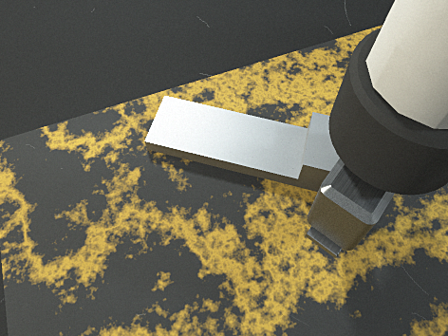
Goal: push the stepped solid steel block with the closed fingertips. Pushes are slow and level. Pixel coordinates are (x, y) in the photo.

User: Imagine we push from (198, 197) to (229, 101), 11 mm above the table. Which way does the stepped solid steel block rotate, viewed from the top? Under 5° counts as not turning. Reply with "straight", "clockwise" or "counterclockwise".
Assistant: clockwise
